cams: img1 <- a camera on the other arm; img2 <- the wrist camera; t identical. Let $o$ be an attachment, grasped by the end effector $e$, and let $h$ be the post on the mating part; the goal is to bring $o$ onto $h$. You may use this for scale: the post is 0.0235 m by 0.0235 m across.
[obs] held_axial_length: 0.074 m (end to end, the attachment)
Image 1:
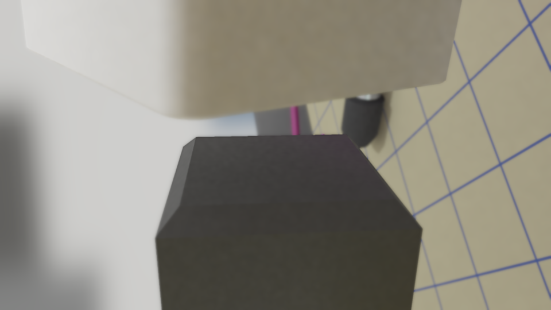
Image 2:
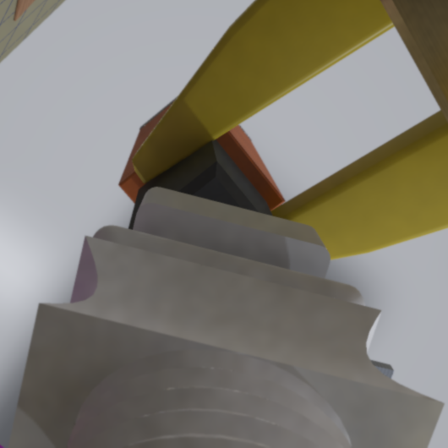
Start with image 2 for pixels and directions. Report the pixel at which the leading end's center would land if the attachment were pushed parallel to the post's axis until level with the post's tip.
(209,269)

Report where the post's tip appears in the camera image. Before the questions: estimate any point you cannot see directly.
(208,242)

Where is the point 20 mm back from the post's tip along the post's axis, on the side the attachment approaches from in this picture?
(212,279)

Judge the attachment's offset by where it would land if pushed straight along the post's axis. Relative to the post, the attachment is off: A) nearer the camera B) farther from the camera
B

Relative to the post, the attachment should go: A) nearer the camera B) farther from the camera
A

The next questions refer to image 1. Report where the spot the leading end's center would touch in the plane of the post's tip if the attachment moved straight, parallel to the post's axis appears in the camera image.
(236,153)

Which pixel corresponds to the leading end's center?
(234,64)

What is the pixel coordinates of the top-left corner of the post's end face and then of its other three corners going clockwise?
(196,136), (345,133), (396,199), (179,205)

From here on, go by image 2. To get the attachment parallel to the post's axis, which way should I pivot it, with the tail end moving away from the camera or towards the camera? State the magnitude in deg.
3° away

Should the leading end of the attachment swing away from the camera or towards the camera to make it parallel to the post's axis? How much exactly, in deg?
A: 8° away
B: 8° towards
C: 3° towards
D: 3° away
C

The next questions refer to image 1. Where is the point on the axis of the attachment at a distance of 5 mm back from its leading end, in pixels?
(236,16)

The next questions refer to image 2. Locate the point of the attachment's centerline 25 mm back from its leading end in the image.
(212,343)

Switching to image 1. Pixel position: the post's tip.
(279,162)

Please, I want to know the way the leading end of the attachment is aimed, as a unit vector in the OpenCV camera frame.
[-0.07, 0.94, 0.34]

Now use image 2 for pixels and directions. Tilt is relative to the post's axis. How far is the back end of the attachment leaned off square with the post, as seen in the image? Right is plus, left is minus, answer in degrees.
-2°

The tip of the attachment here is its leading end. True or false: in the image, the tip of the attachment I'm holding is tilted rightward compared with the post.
True

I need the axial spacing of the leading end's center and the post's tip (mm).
10.1

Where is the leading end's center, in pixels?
(211,287)

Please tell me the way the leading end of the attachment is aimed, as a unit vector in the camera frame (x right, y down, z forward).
[0.02, -0.24, 0.97]

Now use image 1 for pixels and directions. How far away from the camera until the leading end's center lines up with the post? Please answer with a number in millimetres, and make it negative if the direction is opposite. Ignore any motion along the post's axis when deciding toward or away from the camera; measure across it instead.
-3.1

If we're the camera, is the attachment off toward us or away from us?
away from us
